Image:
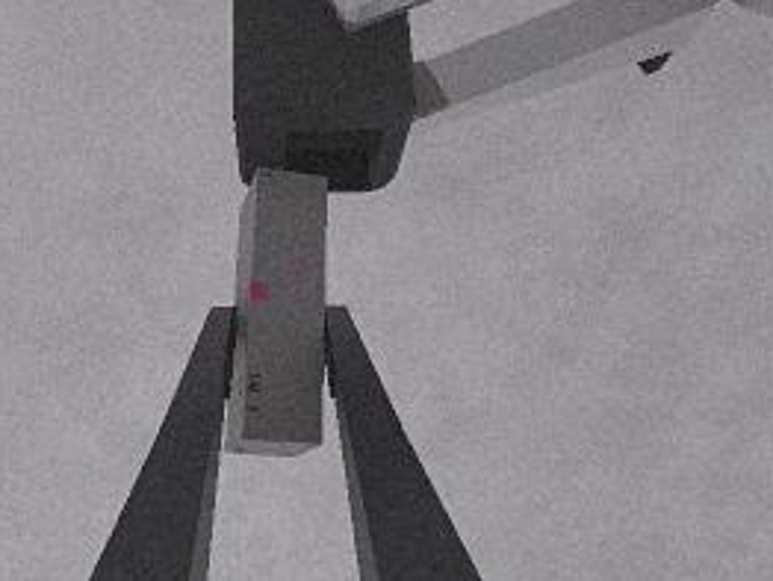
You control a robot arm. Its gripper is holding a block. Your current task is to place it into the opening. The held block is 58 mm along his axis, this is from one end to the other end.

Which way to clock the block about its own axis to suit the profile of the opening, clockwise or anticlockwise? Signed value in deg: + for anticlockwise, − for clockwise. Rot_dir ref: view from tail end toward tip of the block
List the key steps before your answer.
Across its tip, its midline runs from (248, 188) to (314, 197)
Matched to the opening, that would run from (247, 191) to (315, 194)
So it's rolled about 13° clockwise
=> +13
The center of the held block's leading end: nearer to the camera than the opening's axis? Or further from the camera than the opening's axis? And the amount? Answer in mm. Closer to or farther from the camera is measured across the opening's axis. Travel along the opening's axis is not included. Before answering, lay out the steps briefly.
Tip at (281, 192), opening at (331, 162)
Gap along the axis ≈ 6.8 mm
Pushed straight in, it lands at (281, 166)
Its miss has a component of 2.3 px further from the camera
Scale that way ≈ 2.16 px/mm
Offset = 2.3 / 2.16 = 1.1 mm
=> 1.1 mm further
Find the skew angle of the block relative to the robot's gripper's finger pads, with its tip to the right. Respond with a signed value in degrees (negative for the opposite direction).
+3
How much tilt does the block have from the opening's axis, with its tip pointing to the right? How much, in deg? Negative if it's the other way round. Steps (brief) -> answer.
Tip at (281, 192)
50 mm back along its center line: (272, 411)
If it were straight, that would be at (286, 411)
The difference has a component of 14.5 px to the left
At about 4.88 px/mm, that's 14.5 / 4.88 = 3.0 mm
Its tail end leans asin(3.0 / 50) = 3° that way, so its tip points to the right
=> +3
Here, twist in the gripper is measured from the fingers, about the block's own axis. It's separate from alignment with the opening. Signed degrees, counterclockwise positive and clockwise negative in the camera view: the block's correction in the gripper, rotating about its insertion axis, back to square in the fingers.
13°
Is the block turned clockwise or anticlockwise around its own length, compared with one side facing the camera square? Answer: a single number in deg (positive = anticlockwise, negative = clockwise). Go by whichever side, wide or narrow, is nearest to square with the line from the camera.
-12
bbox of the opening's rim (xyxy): [285, 129, 384, 190]
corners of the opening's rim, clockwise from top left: (286, 131), (384, 129), (370, 188), (285, 190)
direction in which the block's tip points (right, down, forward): [0.04, -0.94, 0.35]
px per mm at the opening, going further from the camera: 2.2
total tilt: 3 deg
